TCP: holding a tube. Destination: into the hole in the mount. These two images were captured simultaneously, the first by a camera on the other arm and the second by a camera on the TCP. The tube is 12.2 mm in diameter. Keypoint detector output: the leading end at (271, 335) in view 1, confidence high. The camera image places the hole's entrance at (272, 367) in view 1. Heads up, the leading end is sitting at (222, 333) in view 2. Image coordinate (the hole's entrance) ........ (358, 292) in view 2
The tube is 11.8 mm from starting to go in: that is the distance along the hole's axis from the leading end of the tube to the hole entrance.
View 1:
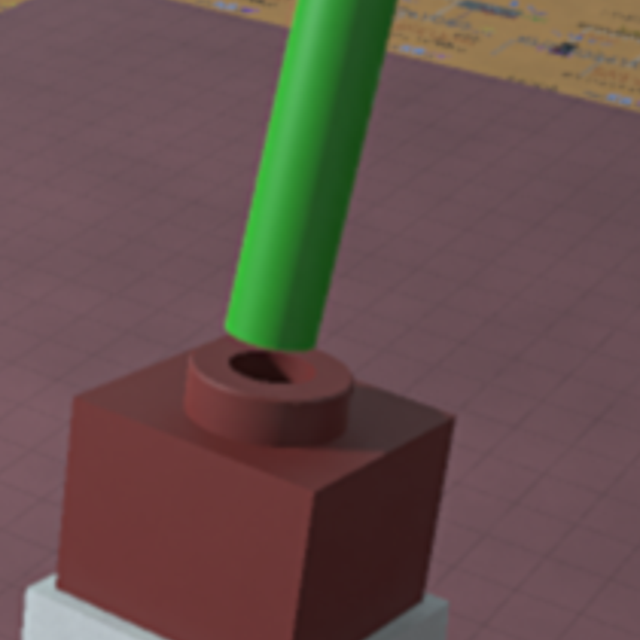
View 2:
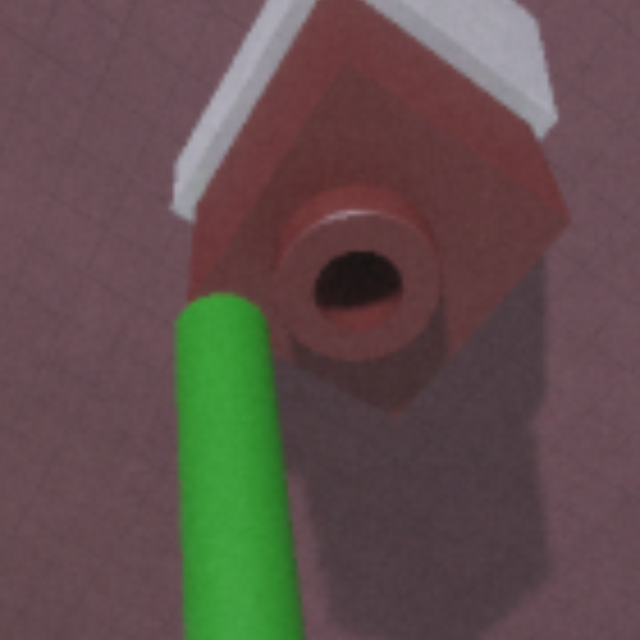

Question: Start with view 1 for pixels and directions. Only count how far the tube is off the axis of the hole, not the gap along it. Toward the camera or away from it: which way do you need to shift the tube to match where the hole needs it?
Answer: Away

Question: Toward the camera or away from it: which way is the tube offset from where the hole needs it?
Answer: Toward

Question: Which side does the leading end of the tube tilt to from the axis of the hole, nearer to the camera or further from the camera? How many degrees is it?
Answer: 3.9° nearer

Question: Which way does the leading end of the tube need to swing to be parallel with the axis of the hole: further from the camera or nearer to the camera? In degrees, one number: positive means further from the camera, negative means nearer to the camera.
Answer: 3.9

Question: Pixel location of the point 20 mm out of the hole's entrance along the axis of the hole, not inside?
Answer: (290, 233)

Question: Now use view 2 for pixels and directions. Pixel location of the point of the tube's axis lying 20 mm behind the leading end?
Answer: (230, 443)

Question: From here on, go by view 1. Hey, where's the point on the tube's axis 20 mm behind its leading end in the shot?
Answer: (304, 189)

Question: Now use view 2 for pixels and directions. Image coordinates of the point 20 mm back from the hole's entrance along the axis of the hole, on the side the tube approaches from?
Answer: (369, 378)

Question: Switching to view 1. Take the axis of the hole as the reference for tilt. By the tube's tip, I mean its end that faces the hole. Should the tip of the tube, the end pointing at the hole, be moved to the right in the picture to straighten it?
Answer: Yes

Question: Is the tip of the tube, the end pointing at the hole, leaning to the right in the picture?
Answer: No

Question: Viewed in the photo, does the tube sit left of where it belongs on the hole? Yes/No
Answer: Yes

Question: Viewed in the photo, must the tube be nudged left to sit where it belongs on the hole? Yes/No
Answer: No

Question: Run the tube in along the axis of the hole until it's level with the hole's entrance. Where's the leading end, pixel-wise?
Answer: (259, 416)

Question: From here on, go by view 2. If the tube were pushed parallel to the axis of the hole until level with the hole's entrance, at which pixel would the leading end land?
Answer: (224, 284)

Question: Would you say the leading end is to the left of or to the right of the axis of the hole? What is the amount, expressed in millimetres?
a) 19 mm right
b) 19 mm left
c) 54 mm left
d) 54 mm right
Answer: b
